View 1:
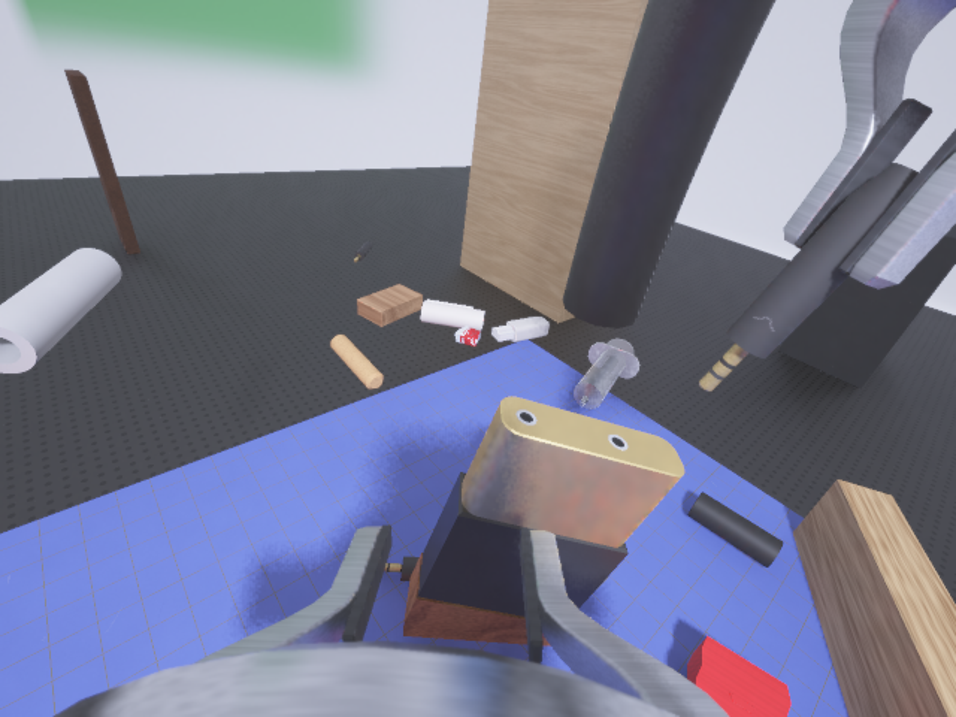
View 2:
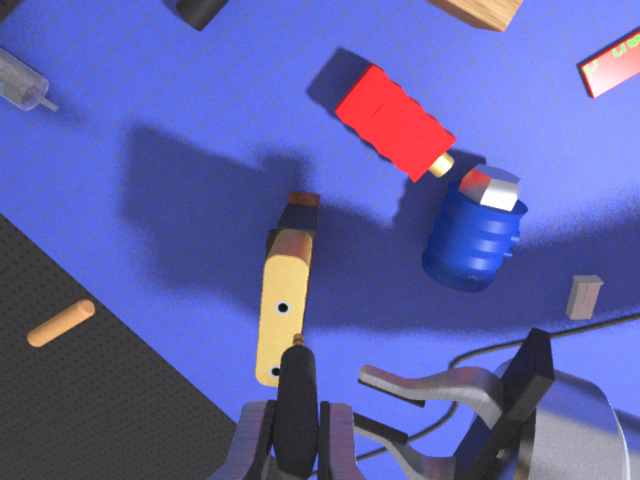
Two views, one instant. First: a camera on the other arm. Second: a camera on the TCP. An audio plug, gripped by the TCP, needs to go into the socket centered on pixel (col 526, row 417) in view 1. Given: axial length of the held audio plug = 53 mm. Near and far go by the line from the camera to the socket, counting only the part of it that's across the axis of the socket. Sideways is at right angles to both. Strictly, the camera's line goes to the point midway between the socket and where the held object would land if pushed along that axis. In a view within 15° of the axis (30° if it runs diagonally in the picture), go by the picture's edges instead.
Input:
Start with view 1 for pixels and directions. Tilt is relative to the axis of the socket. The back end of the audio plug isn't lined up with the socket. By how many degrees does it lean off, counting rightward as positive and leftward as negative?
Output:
+5°
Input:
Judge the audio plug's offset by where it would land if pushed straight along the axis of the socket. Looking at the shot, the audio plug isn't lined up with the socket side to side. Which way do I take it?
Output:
Left
